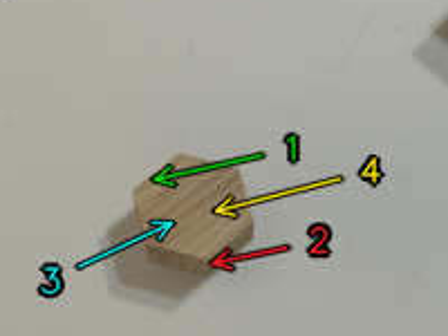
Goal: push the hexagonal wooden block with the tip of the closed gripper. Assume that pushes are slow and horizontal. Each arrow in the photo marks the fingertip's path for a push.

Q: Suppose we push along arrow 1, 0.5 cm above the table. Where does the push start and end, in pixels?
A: From (262, 155) to (155, 179)

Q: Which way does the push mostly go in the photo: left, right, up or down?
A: left

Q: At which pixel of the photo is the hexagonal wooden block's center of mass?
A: (193, 214)

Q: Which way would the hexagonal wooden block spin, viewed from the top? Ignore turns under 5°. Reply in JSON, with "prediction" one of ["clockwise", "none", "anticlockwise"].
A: {"prediction": "anticlockwise"}
